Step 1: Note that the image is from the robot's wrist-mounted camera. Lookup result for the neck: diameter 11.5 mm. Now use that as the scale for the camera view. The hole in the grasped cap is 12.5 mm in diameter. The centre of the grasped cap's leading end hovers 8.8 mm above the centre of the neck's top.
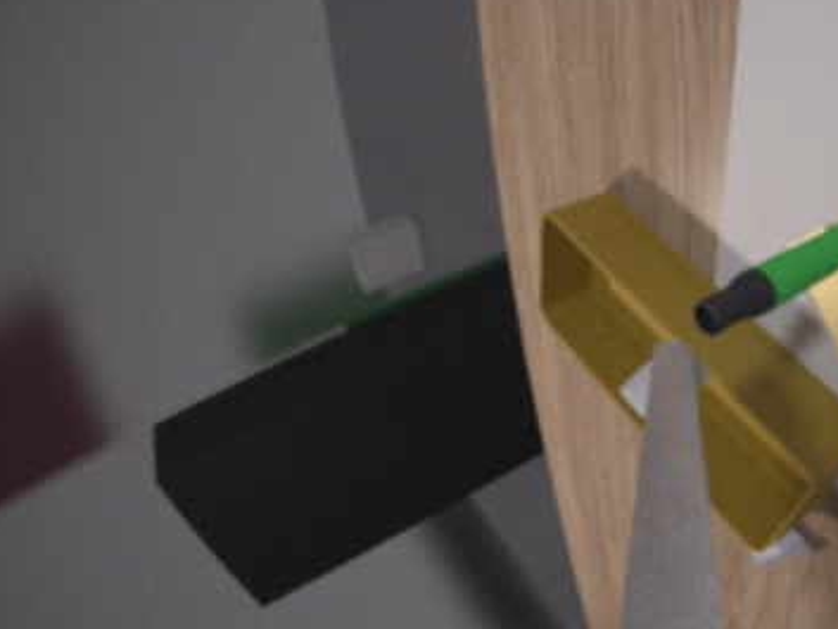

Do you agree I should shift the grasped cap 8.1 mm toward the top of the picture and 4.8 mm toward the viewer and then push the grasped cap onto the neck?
Not yet. Swing the grasped cap's back end 14 deg toward the top of the picture and 15 deg toward the viewer, pivoting on its leading end. Then make that move, and slide it straight on.
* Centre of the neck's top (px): (705, 319)
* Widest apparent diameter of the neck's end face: 38 px
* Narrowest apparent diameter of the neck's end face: 22 px
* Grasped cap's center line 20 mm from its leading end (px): (642, 406)
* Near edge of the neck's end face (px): (715, 313)
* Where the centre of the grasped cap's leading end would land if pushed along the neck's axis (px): (710, 347)
